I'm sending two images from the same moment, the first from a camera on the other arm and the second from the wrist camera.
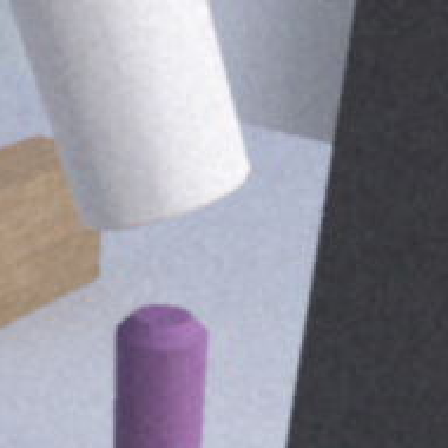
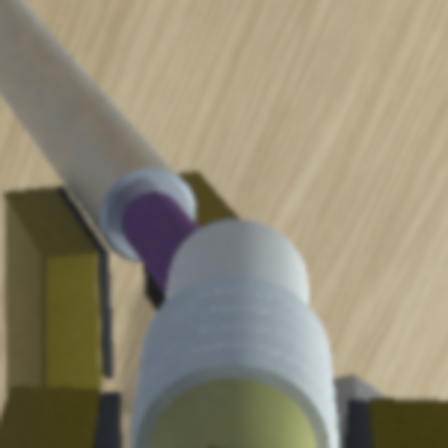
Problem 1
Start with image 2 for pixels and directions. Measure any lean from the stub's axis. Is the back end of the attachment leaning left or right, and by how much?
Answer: Left, 19°
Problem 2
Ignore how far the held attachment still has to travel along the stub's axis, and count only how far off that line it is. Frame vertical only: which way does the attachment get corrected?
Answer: Toward the bottom
